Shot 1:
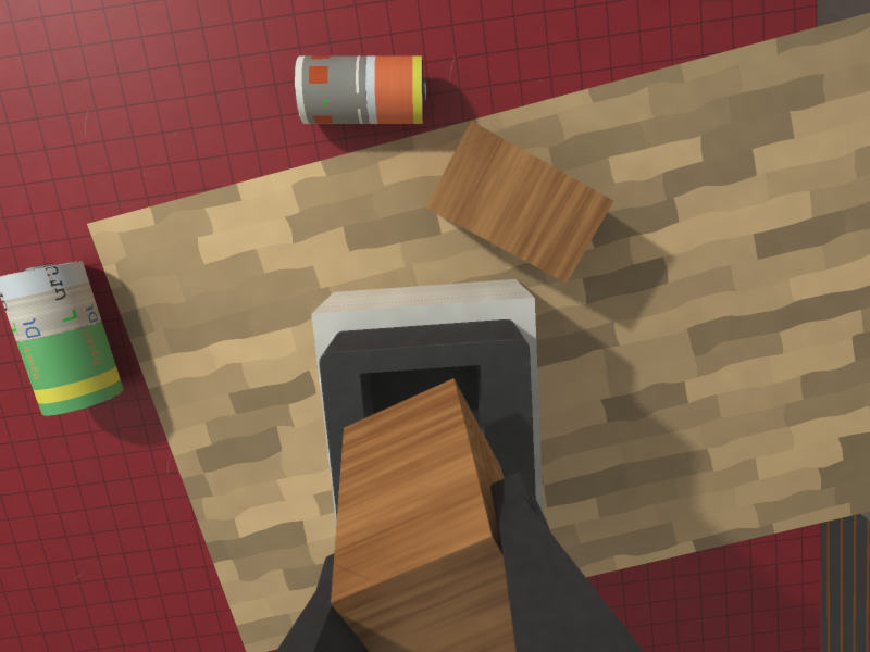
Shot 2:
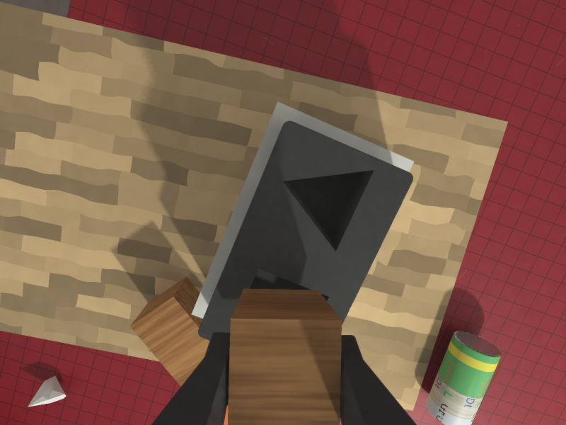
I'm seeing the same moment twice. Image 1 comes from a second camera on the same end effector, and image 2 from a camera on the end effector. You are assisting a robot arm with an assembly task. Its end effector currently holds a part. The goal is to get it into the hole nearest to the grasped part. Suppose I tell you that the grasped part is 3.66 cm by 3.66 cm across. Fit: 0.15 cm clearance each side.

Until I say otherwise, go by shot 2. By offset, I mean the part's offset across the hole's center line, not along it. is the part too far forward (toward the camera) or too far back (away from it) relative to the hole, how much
too far forward, 1.2 mm

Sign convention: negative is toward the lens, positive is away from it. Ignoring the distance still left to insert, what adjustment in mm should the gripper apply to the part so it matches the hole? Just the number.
1.2

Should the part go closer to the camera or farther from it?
Farther

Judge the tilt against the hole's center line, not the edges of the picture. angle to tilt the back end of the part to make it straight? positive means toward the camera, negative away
-14°

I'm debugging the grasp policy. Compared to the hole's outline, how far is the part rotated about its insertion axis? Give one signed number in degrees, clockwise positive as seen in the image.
-21°
